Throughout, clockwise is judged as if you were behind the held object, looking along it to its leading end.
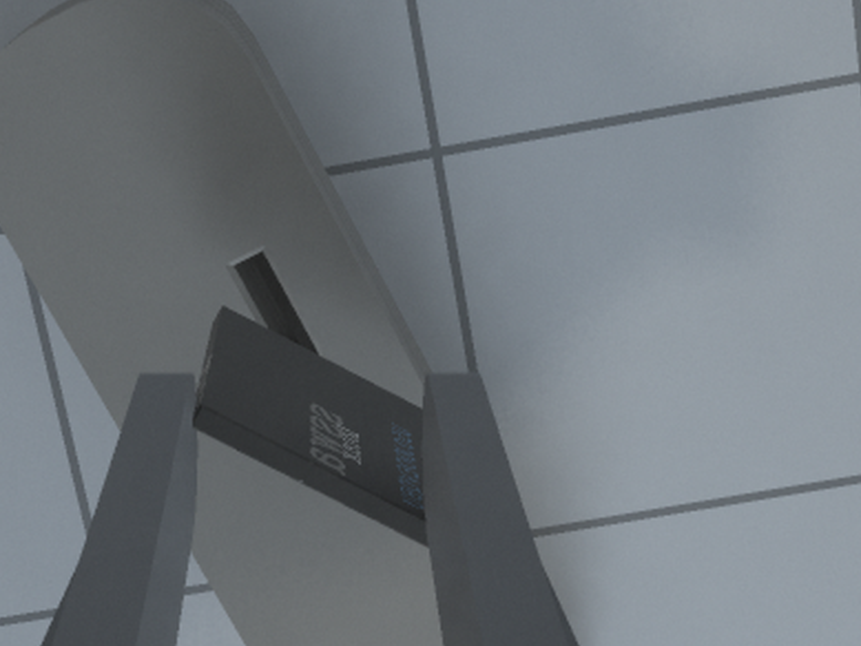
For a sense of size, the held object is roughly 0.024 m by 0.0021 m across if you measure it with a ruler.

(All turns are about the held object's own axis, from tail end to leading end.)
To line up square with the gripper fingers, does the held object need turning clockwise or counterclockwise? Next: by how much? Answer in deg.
Counterclockwise, 28°
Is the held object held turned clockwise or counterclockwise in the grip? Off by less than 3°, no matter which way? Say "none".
Clockwise
